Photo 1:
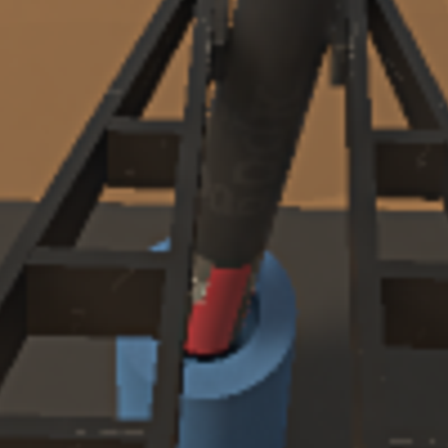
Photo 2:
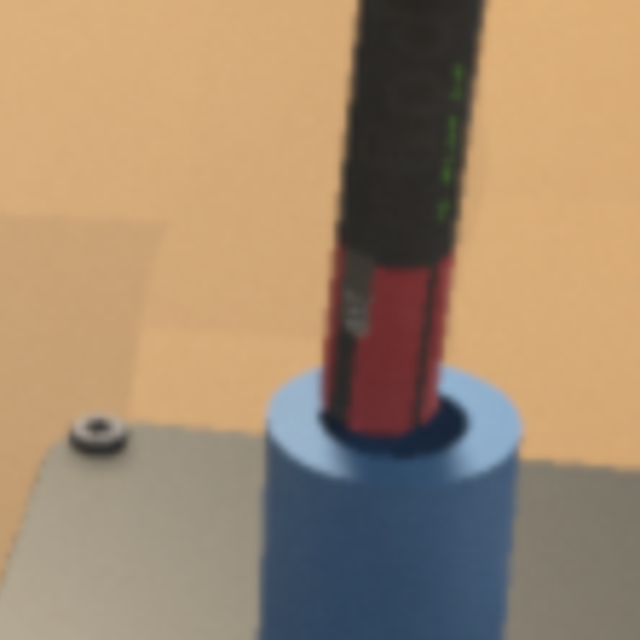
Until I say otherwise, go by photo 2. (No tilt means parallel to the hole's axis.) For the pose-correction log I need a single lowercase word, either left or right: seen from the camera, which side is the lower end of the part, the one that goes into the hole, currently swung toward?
left
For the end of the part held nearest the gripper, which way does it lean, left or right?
right
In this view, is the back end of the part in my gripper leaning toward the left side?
No
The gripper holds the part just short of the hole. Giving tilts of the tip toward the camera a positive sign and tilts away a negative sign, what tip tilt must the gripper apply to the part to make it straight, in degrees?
+8°
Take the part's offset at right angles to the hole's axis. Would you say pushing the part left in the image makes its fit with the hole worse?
Yes
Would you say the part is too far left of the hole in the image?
Yes
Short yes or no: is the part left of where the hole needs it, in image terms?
Yes
